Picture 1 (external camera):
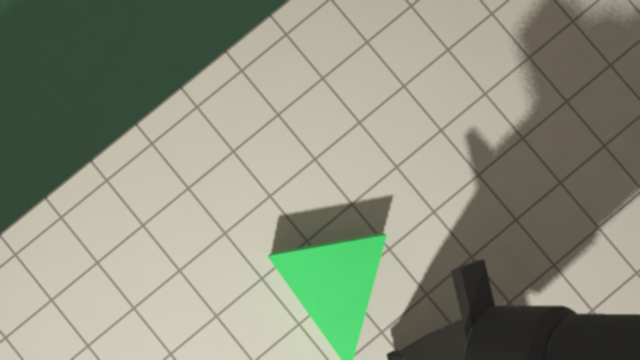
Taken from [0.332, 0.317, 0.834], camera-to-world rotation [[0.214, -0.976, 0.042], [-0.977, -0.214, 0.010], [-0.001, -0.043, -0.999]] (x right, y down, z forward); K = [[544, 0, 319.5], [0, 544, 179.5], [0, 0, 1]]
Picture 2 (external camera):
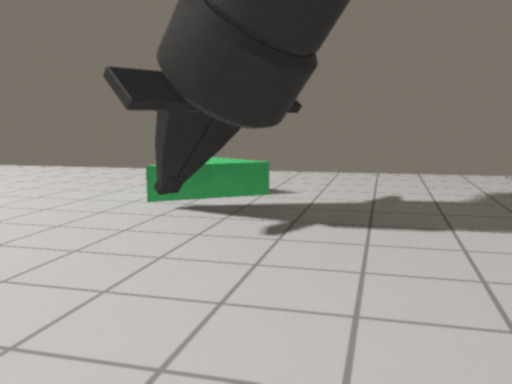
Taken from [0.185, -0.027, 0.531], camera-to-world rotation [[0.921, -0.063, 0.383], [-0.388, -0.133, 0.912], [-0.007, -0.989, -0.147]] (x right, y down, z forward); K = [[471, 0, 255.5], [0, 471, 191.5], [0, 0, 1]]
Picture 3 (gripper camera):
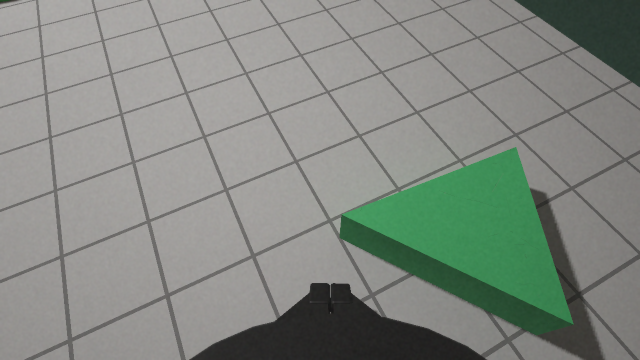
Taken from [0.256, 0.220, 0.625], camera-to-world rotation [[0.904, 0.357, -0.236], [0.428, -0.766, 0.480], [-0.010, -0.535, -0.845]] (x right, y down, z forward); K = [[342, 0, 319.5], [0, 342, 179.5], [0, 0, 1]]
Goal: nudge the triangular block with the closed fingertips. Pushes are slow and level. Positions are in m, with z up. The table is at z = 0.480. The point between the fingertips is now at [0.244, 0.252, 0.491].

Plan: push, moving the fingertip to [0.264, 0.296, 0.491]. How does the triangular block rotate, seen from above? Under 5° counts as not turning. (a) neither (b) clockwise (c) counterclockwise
b
